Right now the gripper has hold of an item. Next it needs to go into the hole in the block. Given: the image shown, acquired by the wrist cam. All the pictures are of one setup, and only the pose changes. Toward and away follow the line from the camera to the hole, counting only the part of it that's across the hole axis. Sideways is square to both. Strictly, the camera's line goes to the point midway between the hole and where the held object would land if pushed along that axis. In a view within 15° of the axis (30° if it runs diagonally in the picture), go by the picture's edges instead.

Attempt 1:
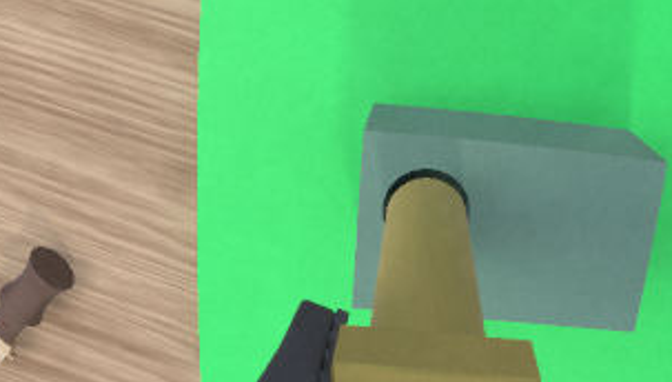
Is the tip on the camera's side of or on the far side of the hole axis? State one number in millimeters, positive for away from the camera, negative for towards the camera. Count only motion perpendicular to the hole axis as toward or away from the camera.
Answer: 0.0

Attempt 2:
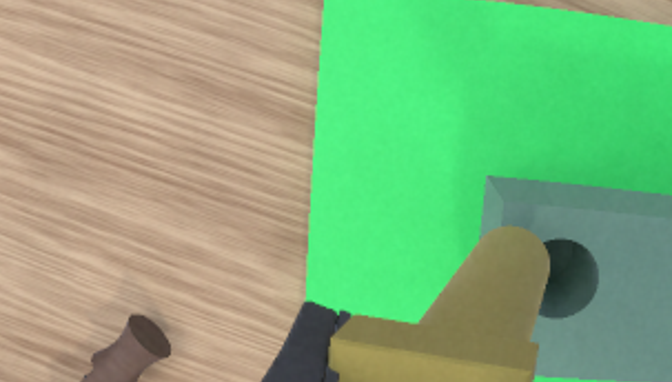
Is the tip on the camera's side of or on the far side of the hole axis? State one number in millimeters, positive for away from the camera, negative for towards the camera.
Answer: -14.6

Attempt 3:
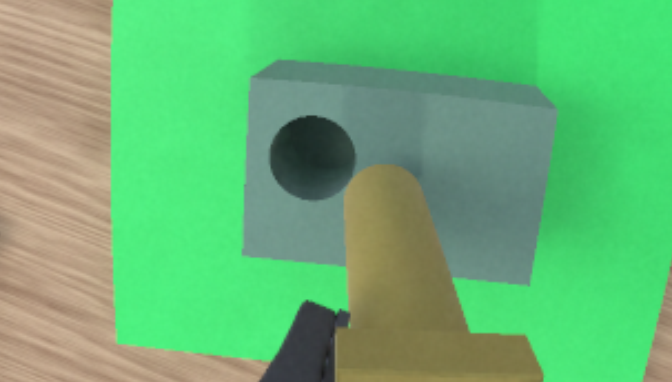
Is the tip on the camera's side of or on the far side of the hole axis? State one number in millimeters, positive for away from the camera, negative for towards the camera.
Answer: +2.5

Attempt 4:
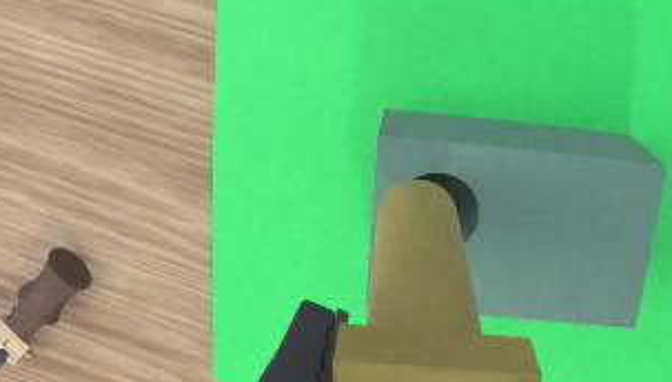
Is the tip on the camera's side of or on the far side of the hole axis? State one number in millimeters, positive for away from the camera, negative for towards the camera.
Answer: -3.3

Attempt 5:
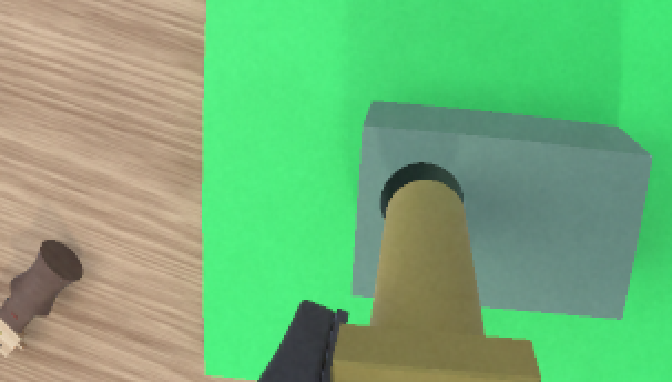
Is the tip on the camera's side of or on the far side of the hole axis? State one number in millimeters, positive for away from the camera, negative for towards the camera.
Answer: -0.5

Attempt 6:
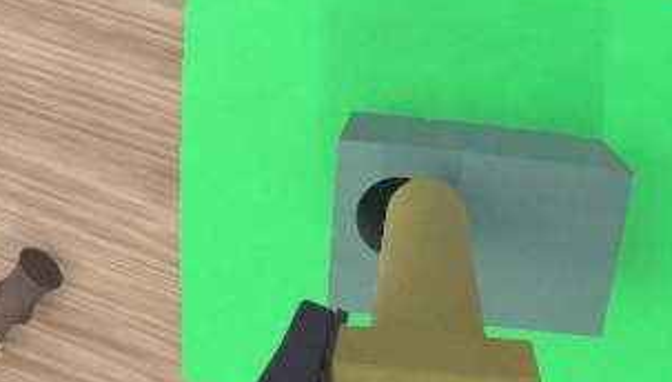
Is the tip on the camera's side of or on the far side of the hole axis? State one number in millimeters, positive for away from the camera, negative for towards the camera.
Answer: -4.3

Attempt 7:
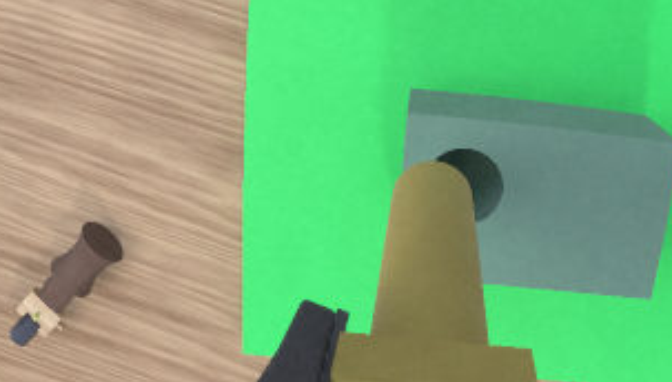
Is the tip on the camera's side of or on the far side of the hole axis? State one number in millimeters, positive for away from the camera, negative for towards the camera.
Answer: -5.4
